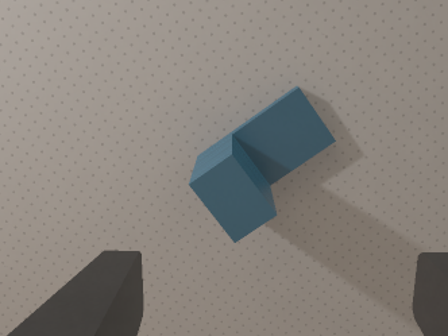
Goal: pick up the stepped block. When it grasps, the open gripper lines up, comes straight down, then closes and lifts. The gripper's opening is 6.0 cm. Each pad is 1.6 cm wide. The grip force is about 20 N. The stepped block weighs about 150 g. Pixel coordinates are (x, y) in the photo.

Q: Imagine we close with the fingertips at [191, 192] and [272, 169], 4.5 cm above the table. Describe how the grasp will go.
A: It's held firmly, and lifts cleanly.
